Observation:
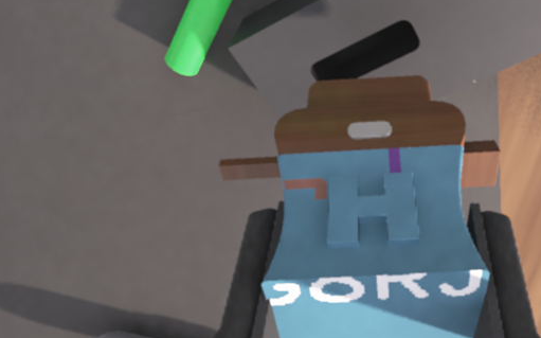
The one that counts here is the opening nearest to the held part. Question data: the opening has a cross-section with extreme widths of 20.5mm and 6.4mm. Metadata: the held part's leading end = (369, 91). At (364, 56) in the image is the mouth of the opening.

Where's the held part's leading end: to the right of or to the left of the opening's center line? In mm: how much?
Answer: 1.0 mm right
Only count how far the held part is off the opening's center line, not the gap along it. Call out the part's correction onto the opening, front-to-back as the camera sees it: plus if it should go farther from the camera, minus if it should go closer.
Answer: -1.5 mm
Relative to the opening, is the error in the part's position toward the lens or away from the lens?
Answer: Away from the lens
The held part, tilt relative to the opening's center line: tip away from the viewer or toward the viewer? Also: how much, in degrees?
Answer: 9° toward
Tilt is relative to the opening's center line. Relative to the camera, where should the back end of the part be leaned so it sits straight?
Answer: Toward the camera
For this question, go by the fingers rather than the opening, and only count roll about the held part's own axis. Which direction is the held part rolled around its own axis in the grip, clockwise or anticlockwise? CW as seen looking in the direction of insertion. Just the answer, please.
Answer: anticlockwise
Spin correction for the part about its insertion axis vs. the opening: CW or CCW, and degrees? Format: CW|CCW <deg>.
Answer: CCW 25
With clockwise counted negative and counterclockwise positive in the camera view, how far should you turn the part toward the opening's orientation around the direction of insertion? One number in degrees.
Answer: +25°
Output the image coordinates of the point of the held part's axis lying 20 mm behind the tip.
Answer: (372, 178)
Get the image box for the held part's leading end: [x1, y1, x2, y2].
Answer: [310, 74, 425, 107]
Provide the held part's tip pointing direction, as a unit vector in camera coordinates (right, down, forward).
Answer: [-0.02, -0.72, 0.70]
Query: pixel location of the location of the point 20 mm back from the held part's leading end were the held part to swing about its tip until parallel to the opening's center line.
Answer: (367, 161)
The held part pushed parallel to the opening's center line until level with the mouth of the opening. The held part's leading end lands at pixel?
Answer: (369, 64)
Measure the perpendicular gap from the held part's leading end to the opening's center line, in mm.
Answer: 1.8
